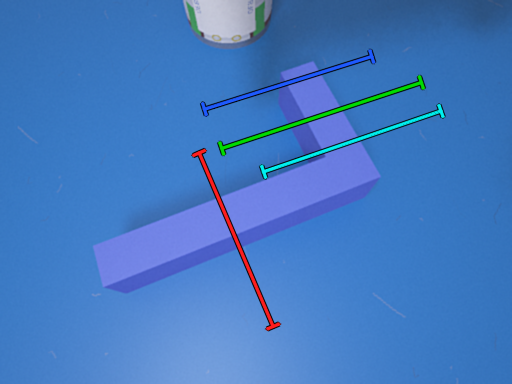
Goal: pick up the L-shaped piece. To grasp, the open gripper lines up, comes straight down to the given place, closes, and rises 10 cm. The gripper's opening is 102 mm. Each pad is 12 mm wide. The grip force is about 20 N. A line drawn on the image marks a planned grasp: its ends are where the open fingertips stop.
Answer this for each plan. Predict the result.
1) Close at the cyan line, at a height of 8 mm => It's held firmly, and lifts cleanly.
